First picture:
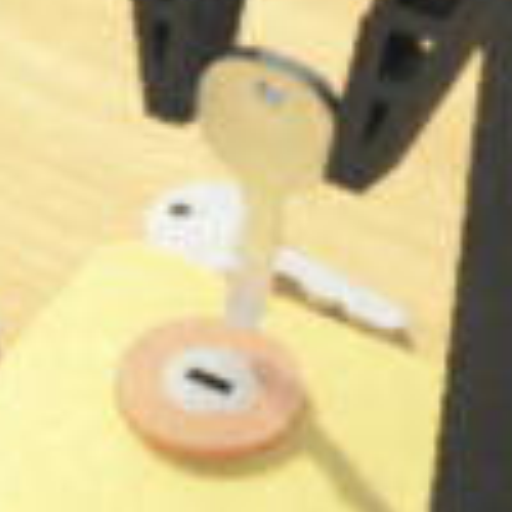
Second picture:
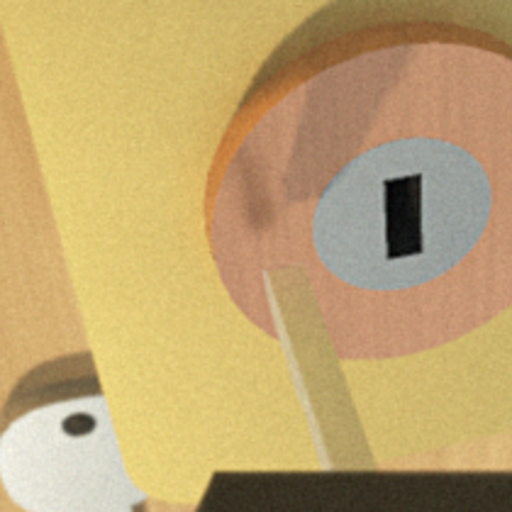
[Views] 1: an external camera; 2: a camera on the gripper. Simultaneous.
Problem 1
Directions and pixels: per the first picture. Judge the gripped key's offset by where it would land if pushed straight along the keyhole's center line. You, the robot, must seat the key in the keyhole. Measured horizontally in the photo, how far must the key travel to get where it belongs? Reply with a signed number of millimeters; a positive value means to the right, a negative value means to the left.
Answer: -4 mm
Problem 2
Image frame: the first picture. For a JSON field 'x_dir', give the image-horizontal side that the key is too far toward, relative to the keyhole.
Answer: right
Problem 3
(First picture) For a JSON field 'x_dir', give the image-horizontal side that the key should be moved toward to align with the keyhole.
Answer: left
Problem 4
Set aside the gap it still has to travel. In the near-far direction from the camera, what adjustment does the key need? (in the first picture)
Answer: Move it nearer the camera.
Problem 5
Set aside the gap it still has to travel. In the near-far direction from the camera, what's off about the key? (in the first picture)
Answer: It's too far from the camera.
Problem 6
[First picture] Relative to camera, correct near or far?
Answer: Near
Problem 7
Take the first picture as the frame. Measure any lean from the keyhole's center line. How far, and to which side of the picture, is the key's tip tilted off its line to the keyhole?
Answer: 2° to the left
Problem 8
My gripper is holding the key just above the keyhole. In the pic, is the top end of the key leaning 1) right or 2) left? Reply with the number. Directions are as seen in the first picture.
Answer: 1
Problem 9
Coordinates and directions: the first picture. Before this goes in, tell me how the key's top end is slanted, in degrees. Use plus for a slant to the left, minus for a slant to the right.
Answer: -2°
